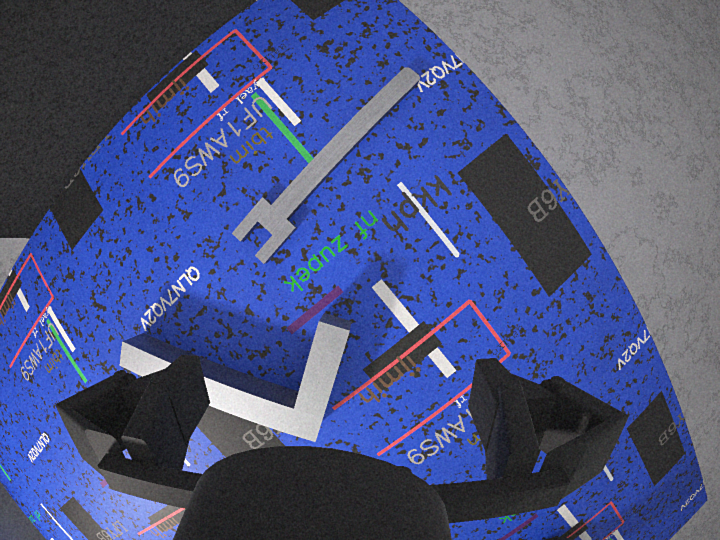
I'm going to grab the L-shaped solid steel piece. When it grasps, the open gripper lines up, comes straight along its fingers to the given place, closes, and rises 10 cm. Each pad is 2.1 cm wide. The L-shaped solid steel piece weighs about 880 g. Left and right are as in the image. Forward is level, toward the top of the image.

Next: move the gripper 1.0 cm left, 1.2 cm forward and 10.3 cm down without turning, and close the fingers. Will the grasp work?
No

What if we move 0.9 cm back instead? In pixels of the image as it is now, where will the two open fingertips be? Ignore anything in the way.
(207, 404) and (469, 408)

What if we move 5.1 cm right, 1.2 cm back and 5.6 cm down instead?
(353, 368) and (532, 361)

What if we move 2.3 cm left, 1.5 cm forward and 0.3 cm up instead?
(141, 336) and (406, 345)

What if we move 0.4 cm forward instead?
(204, 370) and (473, 374)

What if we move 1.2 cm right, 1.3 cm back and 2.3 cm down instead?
(256, 393) and (481, 392)

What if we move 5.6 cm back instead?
(224, 504) and (456, 510)

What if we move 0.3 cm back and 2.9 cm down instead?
(232, 365) and (452, 367)
